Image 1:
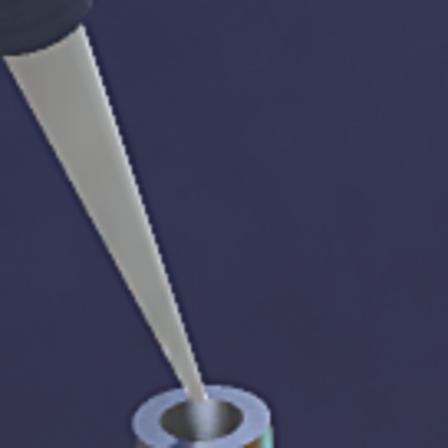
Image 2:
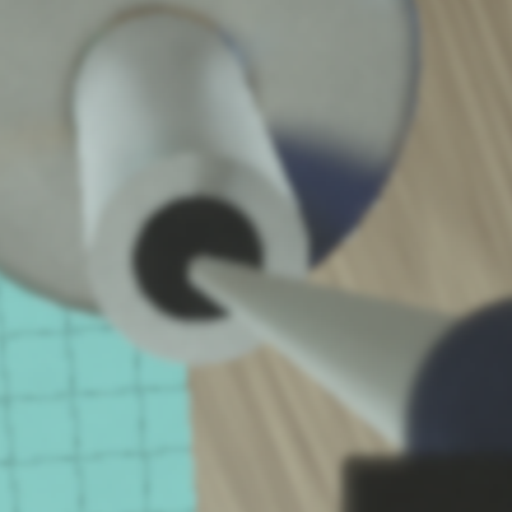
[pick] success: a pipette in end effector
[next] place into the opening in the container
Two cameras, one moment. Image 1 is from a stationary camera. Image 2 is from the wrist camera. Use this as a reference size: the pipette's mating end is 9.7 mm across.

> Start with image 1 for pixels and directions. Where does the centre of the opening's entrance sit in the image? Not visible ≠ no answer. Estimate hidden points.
(201, 419)
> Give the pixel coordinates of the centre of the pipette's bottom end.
(199, 399)
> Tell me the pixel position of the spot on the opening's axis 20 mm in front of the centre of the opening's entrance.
(189, 274)
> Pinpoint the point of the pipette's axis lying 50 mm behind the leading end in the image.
(47, 51)
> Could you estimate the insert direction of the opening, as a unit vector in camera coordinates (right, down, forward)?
[-0.01, 0.80, 0.60]
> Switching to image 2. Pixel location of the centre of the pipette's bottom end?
(202, 271)
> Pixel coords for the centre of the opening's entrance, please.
(198, 259)
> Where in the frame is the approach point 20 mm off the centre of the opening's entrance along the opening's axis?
(218, 347)
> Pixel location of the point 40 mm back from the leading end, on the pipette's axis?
(415, 373)
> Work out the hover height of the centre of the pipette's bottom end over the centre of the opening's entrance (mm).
2.8 mm
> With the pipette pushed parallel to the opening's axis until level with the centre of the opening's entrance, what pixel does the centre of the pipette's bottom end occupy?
(199, 259)
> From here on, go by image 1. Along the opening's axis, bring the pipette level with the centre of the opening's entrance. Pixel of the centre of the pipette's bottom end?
(201, 419)
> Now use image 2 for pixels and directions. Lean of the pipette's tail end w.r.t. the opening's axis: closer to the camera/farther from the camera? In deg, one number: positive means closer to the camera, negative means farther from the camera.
5
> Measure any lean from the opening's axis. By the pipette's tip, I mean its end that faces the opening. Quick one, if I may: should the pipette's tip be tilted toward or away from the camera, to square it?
Toward
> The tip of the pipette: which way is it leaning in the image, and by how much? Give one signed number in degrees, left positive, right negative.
16°
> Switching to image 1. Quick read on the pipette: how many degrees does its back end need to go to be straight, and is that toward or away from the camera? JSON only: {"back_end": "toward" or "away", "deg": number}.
{"back_end": "away", "deg": 5}
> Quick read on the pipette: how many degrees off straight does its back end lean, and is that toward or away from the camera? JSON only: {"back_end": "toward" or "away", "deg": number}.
{"back_end": "toward", "deg": 5}
